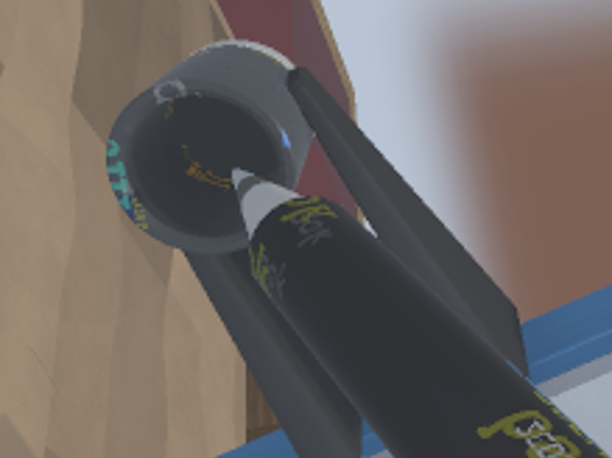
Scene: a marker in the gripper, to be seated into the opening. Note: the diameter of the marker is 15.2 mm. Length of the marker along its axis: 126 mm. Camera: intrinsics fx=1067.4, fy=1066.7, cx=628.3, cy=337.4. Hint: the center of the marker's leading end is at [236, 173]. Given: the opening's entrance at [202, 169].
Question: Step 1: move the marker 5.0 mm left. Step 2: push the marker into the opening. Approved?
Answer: No. Tilt the marker's rear end 22.1 degrees left and 6.6 degrees toward the top of the picture, pivoting on its leading end. Then make that move, and slide it straight in.

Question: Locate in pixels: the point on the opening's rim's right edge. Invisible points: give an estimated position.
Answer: [277, 166]

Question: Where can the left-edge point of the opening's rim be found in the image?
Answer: [125, 173]

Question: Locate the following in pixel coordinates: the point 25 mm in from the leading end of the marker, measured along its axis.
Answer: [287, 229]

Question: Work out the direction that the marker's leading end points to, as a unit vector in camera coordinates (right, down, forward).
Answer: [-0.55, -0.42, 0.72]

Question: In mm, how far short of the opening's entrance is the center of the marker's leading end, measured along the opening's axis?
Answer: 0.4 mm

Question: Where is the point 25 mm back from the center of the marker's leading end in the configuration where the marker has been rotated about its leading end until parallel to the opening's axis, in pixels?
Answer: [211, 217]

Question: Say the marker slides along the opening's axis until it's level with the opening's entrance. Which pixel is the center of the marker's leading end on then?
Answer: [236, 172]

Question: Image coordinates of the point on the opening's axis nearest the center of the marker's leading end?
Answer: [202, 170]

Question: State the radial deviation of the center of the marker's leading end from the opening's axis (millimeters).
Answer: 5.0
